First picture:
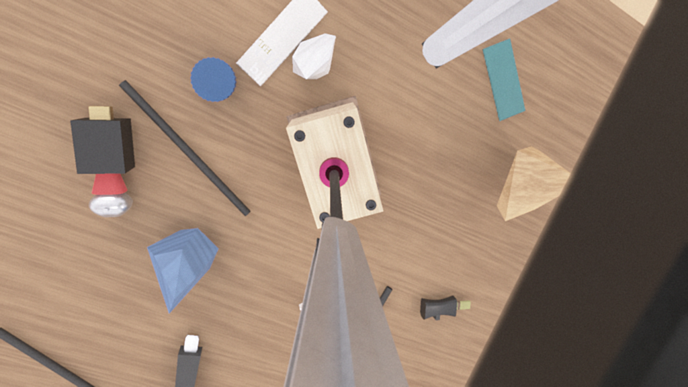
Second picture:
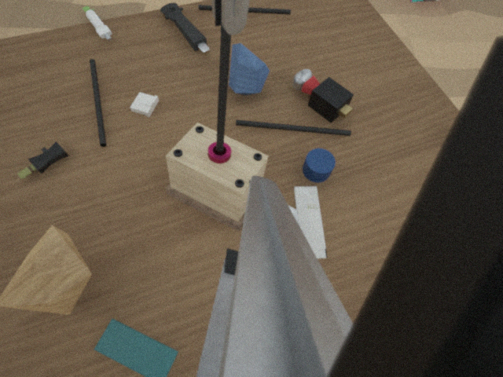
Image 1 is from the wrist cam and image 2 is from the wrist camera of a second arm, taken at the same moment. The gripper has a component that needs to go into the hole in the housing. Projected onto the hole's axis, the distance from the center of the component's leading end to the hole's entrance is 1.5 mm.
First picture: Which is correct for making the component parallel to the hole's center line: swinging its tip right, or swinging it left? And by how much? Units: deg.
0 degrees
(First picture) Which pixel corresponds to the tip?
[334, 174]
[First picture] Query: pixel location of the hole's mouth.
[334, 173]
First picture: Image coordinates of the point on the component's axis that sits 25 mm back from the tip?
[335, 188]
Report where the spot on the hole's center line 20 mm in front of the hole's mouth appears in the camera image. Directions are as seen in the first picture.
[334, 184]
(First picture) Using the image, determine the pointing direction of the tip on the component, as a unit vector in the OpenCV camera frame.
[-0.02, -0.30, 0.95]
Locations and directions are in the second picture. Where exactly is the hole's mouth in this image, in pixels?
[219, 150]
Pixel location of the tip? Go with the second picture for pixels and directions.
[219, 148]
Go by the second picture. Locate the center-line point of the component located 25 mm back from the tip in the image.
[221, 119]
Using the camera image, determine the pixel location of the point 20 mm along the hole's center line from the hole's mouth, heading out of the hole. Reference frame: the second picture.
[220, 127]
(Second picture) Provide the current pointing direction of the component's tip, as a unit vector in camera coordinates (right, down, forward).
[-0.12, 0.57, 0.81]
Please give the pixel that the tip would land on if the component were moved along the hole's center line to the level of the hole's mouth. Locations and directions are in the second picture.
[219, 150]
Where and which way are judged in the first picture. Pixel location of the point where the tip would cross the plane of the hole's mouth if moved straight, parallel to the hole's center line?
[334, 173]
